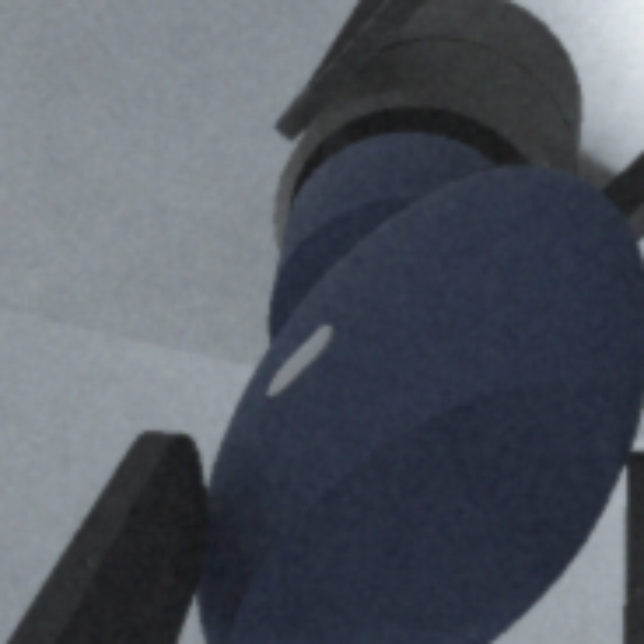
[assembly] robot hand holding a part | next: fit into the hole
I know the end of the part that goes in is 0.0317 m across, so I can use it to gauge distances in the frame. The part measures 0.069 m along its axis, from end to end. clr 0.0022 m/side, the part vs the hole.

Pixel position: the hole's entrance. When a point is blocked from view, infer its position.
[420, 232]
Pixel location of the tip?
[408, 246]
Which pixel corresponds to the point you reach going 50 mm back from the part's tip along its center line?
[413, 450]
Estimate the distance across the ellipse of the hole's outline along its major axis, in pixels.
269 px
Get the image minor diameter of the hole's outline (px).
239 px
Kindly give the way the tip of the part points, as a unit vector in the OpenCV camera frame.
[-0.08, -0.24, 0.97]
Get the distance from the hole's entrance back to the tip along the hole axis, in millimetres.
9.4 mm
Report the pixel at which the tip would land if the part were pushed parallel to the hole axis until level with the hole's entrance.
[419, 216]
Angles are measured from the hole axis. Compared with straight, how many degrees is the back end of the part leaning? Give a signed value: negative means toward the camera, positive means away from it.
-5°
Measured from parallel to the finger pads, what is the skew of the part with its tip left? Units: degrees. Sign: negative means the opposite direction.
9
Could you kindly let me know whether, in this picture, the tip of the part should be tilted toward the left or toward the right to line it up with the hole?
The tip should be tilted toward the right.
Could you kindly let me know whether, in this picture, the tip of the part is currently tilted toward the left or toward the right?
The tip is tilted toward the left.
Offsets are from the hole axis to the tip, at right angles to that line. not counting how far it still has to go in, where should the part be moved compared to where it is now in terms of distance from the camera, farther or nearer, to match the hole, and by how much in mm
farther, 2.2 mm
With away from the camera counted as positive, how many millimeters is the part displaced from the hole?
-2.2 mm
